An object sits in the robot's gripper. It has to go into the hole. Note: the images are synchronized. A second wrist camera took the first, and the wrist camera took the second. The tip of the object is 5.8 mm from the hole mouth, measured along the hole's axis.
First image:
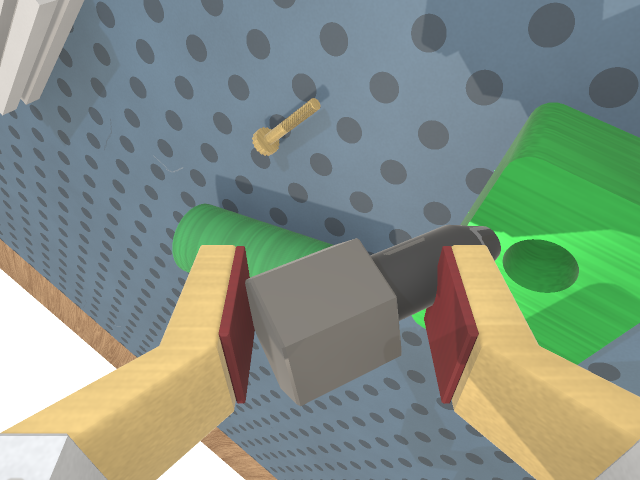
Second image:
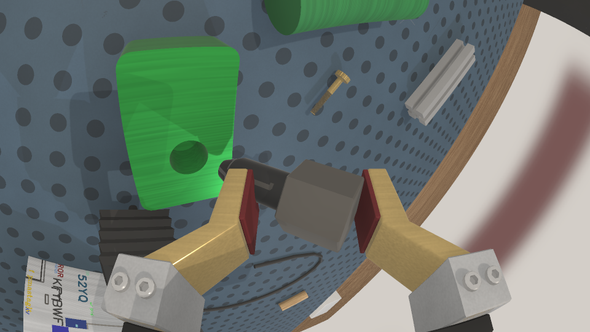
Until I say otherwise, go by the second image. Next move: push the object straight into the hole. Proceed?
No. Tilt the object's back end 33° left, pivoting on its tip. Move the object 12 mm left and 8 mm closer to the camera. Then guide it straight in.
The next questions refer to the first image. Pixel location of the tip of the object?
[487, 242]
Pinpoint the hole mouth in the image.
[539, 266]
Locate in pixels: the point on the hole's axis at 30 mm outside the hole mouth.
[509, 367]
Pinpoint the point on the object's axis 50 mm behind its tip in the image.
[284, 331]
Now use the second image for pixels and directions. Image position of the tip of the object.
[224, 169]
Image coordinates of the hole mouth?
[189, 158]
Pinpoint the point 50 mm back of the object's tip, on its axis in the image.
[342, 212]
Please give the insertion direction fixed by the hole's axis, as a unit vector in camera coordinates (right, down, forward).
[-0.50, -0.57, 0.65]
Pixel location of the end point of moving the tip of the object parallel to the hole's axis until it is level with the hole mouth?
[220, 161]
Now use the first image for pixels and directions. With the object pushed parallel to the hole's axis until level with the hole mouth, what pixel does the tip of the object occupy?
[494, 227]
